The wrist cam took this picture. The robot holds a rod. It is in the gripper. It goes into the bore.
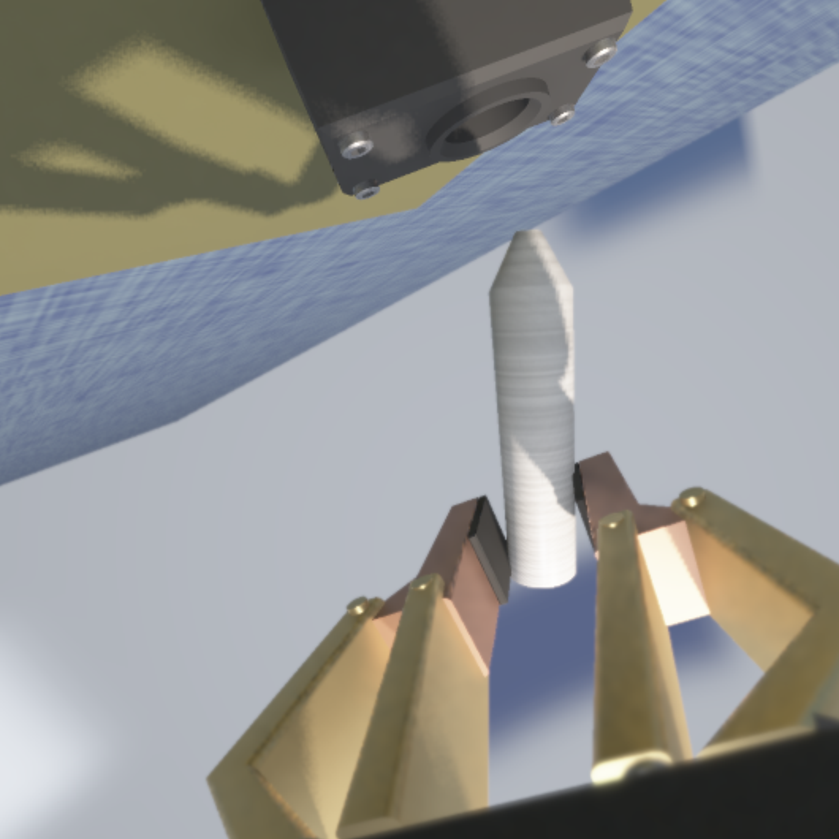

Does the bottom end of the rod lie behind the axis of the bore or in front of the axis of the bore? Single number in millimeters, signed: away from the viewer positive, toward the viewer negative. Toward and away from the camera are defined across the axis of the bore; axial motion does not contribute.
-8.1
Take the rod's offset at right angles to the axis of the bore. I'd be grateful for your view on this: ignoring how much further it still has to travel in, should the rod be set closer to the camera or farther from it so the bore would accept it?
farther
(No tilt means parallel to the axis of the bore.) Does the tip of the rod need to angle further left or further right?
Further left
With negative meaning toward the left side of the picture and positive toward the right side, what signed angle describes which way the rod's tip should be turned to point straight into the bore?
-18°
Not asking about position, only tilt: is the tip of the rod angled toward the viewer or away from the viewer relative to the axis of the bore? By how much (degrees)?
Toward, 1°
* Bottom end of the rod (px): (528, 231)
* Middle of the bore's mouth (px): (489, 129)
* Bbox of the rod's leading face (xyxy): [515, 229, 541, 232]
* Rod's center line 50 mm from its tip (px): (537, 450)
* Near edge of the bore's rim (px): (484, 114)
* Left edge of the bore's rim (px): (448, 149)
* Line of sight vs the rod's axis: 85°
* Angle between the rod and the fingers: 89°
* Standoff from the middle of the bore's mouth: 22.0 mm
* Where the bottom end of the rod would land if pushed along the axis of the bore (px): (490, 115)
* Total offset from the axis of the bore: 8.2 mm
